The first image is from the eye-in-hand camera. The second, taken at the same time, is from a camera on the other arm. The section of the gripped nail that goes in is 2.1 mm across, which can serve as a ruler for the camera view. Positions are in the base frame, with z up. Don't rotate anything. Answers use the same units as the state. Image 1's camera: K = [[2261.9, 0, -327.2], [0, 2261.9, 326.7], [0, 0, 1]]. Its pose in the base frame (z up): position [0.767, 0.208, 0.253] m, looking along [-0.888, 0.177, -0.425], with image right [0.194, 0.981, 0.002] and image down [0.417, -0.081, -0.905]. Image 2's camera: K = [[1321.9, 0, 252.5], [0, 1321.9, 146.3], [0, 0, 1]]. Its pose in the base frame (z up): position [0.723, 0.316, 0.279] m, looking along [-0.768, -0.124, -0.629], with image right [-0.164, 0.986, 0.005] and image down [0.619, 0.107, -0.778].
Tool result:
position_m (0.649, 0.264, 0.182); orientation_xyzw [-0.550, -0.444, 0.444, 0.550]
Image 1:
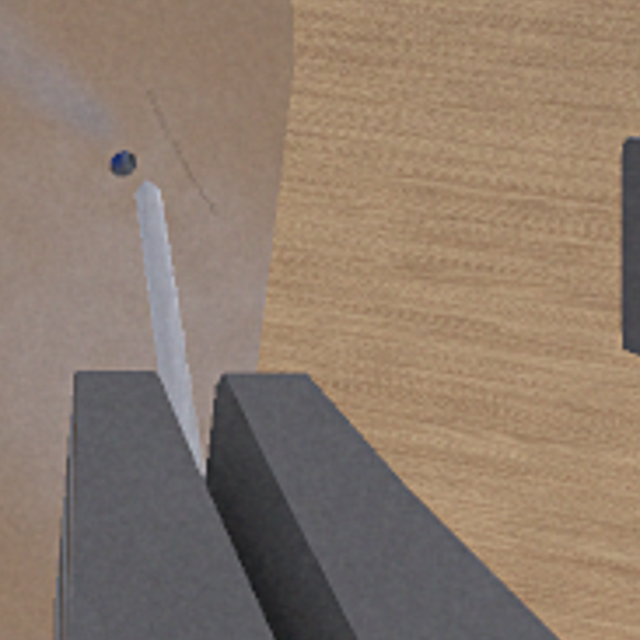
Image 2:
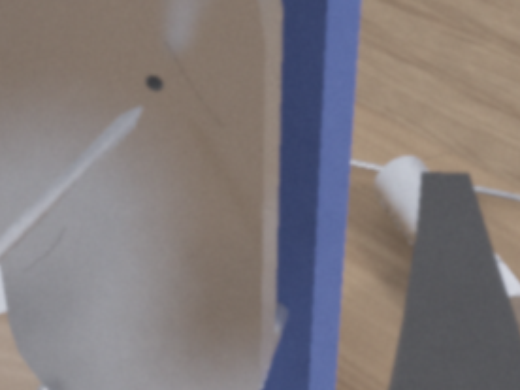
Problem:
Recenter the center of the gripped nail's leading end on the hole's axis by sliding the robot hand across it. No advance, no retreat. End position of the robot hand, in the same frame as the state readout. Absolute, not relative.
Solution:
(0.649, 0.264, 0.181)
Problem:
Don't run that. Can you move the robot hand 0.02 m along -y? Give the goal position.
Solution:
(0.649, 0.244, 0.182)
